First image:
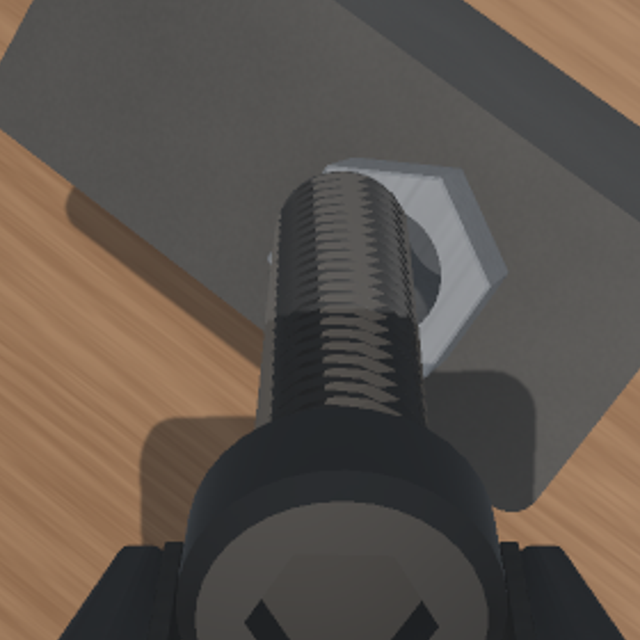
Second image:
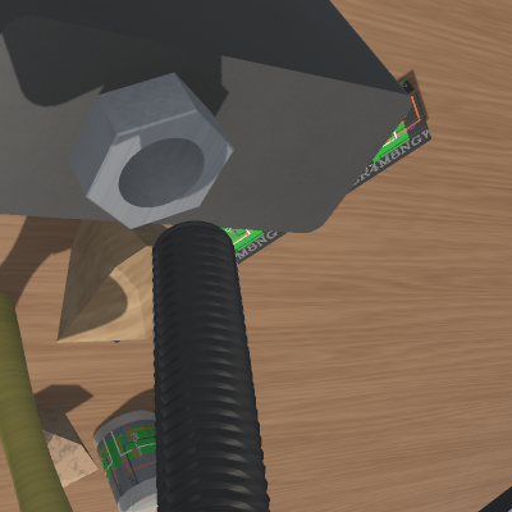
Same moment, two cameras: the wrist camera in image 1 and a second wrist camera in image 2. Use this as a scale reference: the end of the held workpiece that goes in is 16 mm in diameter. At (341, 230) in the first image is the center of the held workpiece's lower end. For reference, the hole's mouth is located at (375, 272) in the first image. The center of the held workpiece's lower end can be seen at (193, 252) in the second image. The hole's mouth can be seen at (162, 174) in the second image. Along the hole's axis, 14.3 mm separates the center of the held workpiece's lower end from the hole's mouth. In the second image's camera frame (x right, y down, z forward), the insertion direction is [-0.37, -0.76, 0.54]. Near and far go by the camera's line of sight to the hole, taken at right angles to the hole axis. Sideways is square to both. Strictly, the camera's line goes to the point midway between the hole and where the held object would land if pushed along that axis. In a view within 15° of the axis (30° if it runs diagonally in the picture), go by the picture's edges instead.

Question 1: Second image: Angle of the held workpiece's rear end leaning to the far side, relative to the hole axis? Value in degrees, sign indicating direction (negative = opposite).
-18

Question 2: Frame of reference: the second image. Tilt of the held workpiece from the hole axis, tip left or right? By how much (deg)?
right, 14 degrees

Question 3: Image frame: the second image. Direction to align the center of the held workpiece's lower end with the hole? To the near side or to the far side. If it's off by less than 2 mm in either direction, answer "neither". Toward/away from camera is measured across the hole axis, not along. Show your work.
The second image: tip at (193, 252), hole at (162, 174)
The first image: tip at (341, 230), hole at (375, 272)
Let g be the gap along the axis, d the offset away from the second image's camera, and s the offset to the right in the second image
s ≈ -1.6 mm
In the second image it looks 15.6 mm out along the axis: 0.76 g + 0.65 d = 15.6
In the first image it looks -6.4 mm across the axis (down is positive): -0.94 d - 0.33 s = -6.4
Solving: g = 14.2 mm, d = 7.4 mm
Answer: near side
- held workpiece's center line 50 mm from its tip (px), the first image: (341, 446)
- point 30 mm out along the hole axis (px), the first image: (295, 318)
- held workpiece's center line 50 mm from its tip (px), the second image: (210, 471)
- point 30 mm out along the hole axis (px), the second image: (225, 292)
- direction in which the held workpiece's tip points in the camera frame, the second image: [-0.04, -0.68, 0.74]
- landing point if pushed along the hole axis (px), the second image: (166, 199)
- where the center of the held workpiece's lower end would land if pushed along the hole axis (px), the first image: (376, 215)
